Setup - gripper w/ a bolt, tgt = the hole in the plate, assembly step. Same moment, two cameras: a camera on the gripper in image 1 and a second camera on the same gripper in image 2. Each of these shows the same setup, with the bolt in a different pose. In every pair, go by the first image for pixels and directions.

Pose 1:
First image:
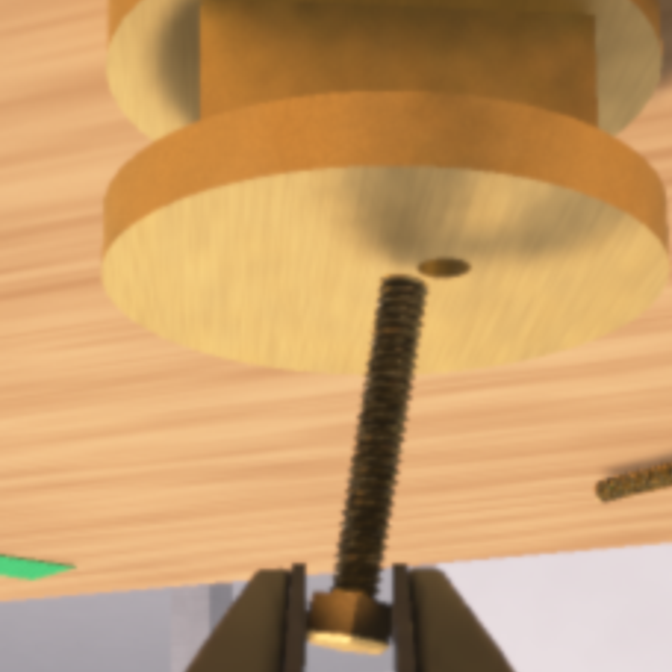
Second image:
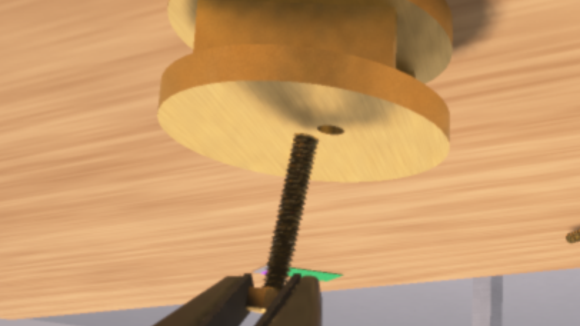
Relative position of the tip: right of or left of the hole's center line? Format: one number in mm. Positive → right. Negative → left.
-3.8

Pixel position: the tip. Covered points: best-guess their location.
(404, 281)

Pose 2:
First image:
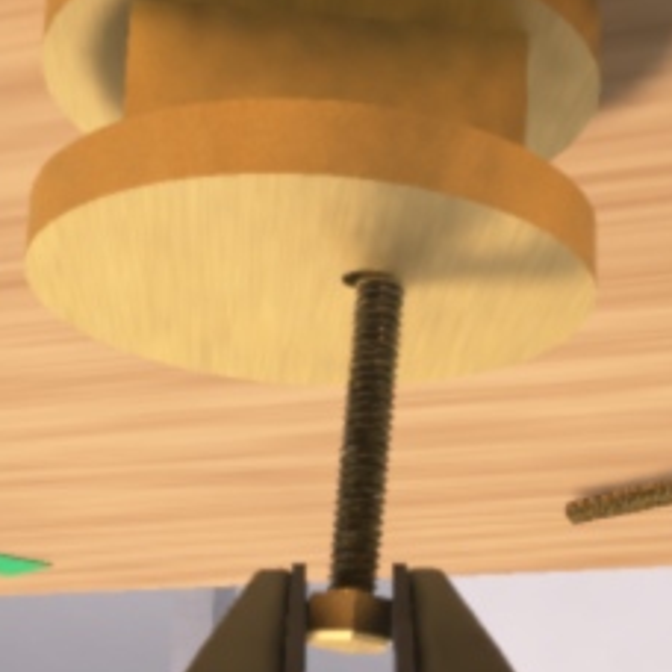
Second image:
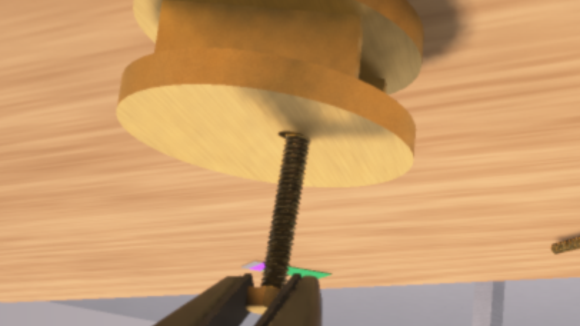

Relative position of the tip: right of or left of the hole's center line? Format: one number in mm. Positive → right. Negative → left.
1.2

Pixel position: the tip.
(380, 284)
